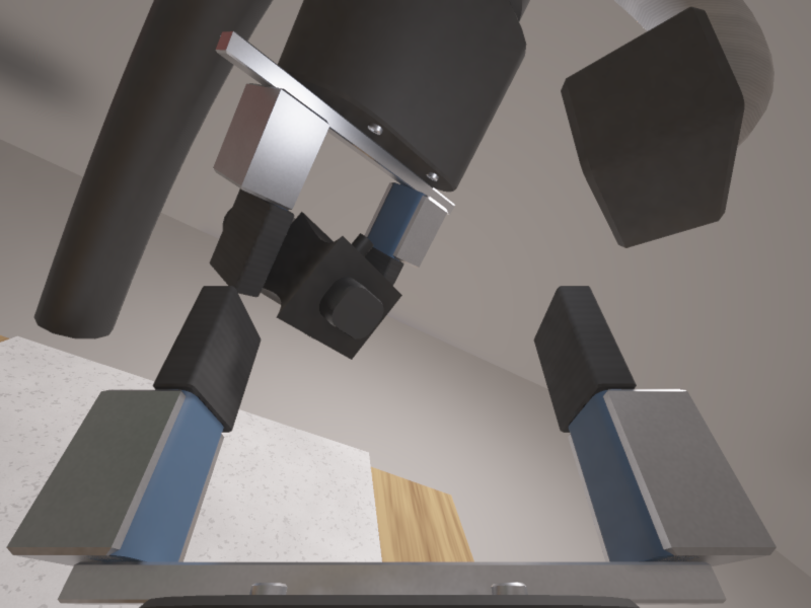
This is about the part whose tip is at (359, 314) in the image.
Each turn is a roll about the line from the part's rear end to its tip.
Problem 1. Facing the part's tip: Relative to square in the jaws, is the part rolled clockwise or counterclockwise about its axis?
Clockwise
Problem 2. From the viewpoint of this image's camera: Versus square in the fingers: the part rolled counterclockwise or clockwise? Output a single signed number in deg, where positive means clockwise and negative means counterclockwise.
17
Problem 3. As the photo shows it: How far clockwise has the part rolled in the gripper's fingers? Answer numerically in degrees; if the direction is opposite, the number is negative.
17
